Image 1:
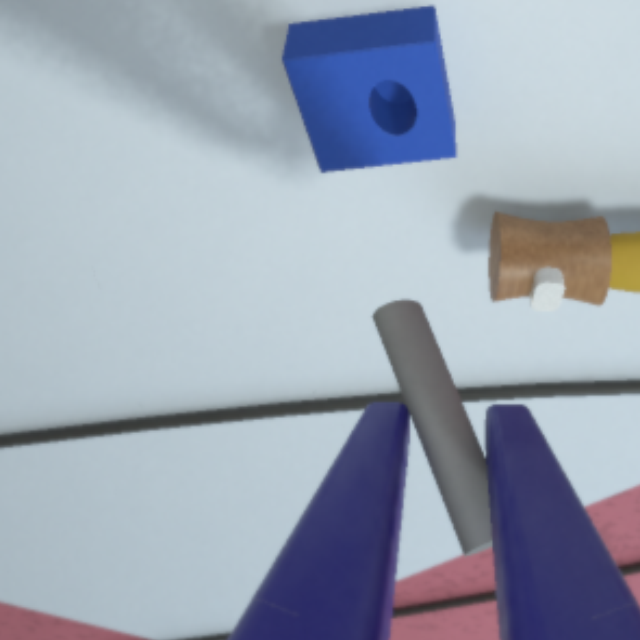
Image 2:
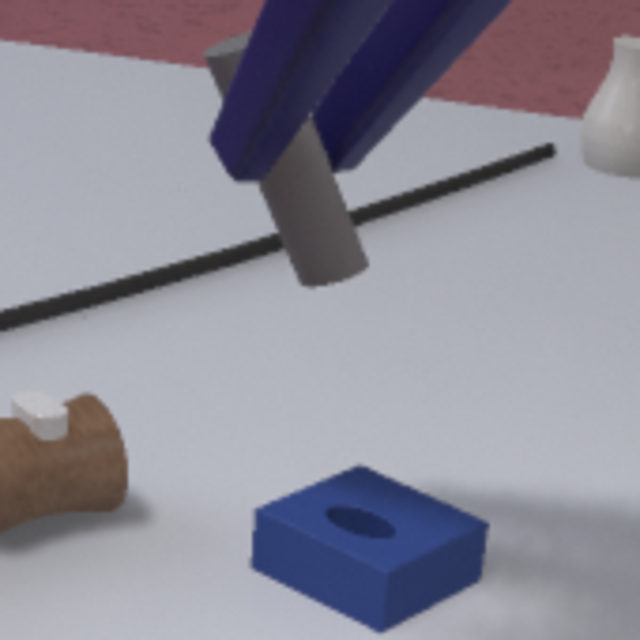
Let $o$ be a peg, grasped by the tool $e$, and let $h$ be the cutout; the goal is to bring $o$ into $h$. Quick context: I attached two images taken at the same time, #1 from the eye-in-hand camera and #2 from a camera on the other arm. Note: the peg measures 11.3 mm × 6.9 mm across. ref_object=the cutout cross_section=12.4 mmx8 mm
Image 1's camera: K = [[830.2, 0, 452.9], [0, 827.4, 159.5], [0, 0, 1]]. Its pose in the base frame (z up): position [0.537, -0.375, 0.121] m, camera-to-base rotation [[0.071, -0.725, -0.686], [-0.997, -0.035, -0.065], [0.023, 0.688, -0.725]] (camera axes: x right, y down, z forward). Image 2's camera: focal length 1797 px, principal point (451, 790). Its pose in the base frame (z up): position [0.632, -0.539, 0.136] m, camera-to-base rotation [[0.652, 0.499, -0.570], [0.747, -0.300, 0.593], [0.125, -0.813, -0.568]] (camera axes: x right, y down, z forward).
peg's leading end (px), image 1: (398, 312)
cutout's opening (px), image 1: (392, 109)
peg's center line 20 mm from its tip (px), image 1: (449, 440)
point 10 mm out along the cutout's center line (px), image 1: (390, 148)
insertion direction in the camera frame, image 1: [-0.02, -0.69, 0.73]
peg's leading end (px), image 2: (334, 273)
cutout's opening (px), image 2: (361, 521)
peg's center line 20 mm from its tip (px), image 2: (280, 142)
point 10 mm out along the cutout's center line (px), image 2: (367, 461)
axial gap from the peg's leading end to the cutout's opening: 3.6 cm
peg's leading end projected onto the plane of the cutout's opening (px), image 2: (313, 499)
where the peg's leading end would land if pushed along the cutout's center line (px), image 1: (403, 148)
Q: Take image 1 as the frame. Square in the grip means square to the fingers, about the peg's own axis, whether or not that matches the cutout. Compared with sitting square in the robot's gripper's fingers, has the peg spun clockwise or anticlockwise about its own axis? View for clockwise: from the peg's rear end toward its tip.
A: anticlockwise
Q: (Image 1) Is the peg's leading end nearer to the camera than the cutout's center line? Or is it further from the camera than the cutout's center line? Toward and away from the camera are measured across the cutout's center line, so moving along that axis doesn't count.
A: further
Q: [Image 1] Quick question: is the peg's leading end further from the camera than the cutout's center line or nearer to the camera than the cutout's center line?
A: further
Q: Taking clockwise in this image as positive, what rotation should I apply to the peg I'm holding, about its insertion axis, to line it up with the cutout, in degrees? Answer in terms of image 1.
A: +18°
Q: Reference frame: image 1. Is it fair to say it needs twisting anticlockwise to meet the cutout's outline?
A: No
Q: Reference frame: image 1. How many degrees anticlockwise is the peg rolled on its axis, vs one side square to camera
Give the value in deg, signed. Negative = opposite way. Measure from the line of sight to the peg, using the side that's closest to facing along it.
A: 18
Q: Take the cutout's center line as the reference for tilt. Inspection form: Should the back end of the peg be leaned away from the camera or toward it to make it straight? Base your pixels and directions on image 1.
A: The back end should be leaned 15° toward the camera.
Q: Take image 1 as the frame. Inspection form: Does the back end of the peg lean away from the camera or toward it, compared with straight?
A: The back end leans 15° away from the camera.
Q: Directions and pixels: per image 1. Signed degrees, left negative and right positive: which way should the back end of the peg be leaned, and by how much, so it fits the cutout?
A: -23°
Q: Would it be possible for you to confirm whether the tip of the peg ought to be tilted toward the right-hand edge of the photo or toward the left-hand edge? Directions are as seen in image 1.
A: It ought to be tilted toward the right-hand edge.
